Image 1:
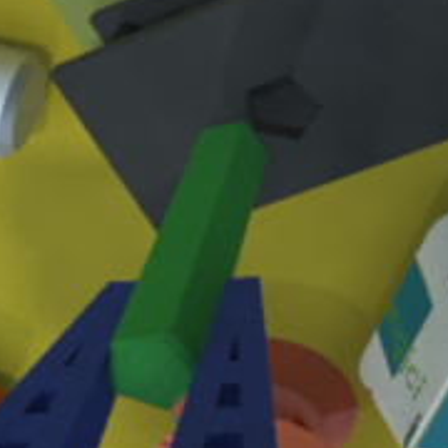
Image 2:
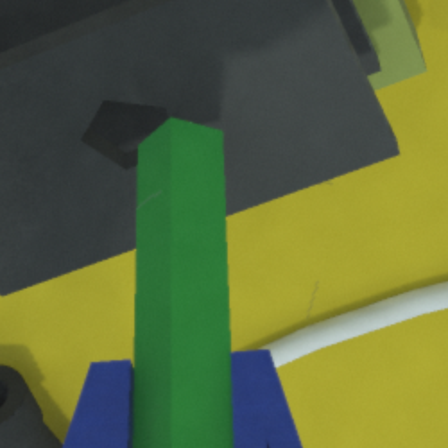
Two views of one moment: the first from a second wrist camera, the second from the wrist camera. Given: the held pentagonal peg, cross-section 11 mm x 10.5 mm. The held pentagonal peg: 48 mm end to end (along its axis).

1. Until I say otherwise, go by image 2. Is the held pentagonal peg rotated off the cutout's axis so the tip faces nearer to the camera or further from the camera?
nearer
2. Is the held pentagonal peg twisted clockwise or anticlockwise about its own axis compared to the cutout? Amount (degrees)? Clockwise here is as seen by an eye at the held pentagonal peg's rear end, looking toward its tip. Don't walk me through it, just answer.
clockwise, 11.3°
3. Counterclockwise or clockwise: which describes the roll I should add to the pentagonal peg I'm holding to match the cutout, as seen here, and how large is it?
Counterclockwise, 11.3°.
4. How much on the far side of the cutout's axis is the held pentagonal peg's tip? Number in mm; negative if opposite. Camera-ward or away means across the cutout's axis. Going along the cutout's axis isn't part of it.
-4.2
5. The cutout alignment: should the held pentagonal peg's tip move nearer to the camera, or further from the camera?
further
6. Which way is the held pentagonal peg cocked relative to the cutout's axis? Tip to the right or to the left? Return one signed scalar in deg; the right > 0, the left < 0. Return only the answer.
+0.7
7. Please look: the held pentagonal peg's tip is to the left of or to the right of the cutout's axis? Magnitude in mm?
right, 6.8 mm
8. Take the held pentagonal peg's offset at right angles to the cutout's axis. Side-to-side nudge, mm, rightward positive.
-6.8 mm
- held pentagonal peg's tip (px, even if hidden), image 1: [232, 148]
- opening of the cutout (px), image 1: [281, 109]
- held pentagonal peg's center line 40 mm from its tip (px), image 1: [169, 324]
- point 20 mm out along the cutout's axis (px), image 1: [260, 187]
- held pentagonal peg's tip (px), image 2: [184, 142]
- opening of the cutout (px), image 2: [130, 134]
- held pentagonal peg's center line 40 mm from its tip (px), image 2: [187, 427]
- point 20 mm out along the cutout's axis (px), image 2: [129, 247]
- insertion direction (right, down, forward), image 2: [-0.14, -0.78, 0.62]
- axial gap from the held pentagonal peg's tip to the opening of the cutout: 5.9 mm
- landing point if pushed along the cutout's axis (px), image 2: [183, 112]
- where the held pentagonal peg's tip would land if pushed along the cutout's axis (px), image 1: [239, 127]
